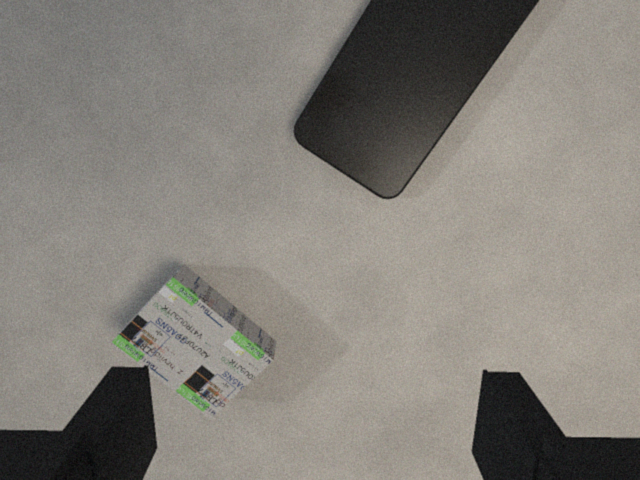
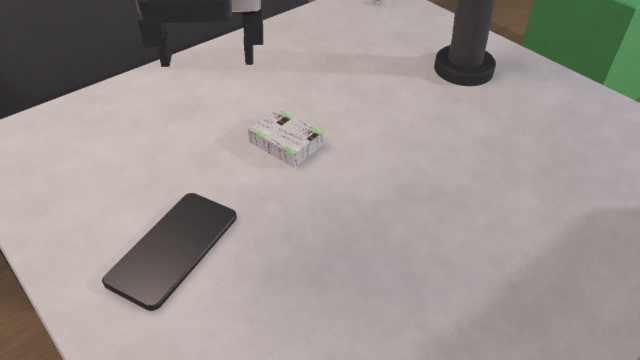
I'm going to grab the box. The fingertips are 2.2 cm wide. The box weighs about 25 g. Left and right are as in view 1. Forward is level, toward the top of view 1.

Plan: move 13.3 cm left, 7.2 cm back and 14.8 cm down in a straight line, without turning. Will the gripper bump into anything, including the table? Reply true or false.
false
